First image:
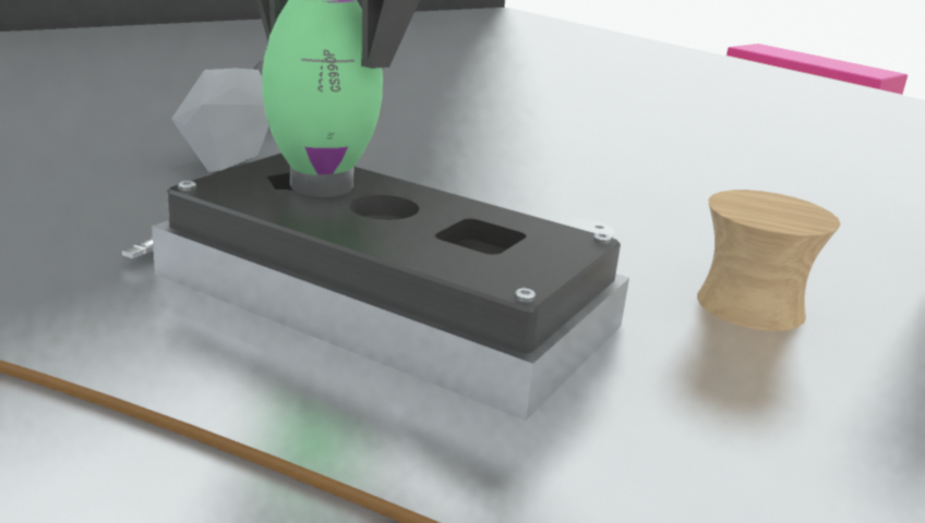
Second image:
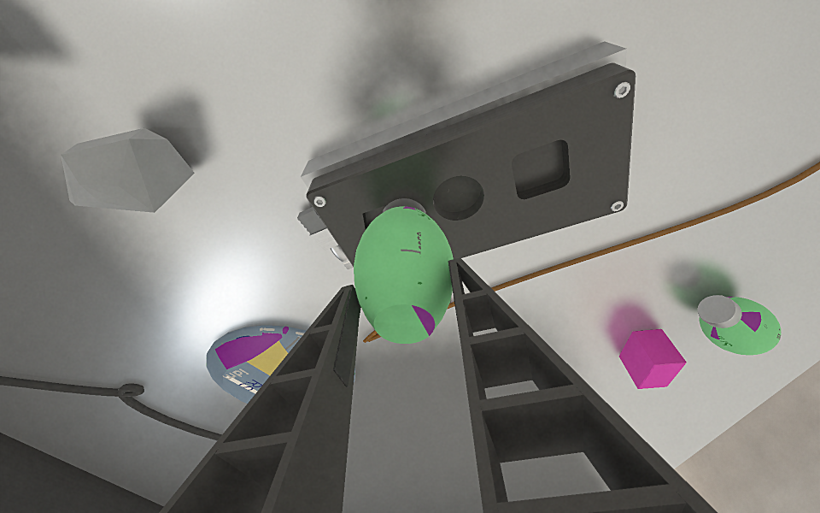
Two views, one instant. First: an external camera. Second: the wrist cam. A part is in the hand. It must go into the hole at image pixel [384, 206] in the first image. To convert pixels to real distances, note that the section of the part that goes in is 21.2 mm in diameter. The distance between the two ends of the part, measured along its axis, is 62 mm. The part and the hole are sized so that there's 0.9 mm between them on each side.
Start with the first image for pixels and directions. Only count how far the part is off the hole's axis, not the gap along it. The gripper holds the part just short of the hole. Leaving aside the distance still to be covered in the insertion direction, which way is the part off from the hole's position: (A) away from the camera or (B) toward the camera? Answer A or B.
A

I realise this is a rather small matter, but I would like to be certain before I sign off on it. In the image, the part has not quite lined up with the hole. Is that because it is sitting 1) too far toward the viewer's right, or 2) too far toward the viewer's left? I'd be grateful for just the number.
2
